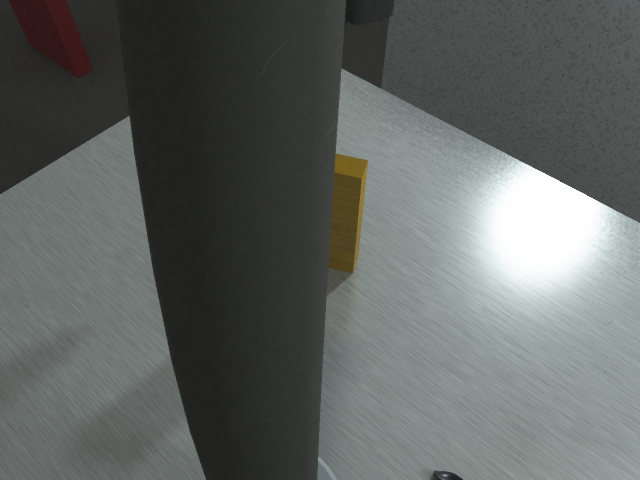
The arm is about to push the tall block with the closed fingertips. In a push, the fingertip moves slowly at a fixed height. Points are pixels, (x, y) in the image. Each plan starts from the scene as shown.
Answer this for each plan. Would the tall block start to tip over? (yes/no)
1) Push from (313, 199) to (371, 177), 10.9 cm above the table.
yes
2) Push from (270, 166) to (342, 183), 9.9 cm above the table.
yes
